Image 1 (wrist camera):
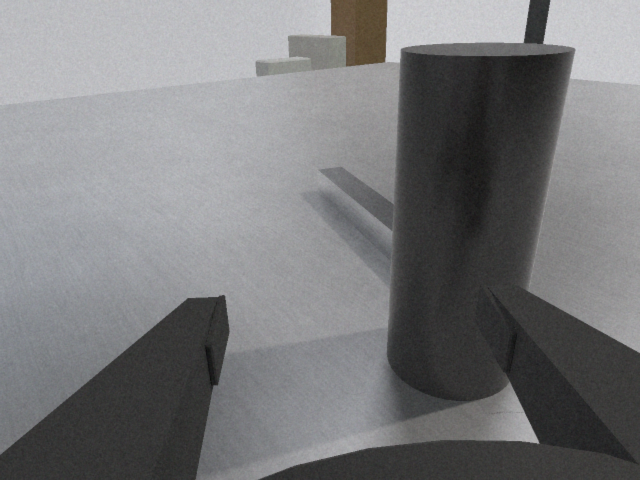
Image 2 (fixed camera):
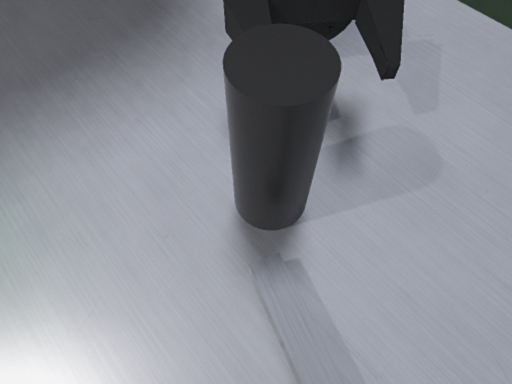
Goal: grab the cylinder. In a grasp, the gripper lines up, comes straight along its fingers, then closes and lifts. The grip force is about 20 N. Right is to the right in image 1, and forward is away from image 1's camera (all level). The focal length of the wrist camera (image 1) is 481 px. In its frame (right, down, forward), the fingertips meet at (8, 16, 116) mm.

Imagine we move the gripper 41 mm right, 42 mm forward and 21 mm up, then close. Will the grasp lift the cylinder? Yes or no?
Yes

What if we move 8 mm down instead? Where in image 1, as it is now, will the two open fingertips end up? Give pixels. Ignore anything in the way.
(231, 340) and (472, 330)
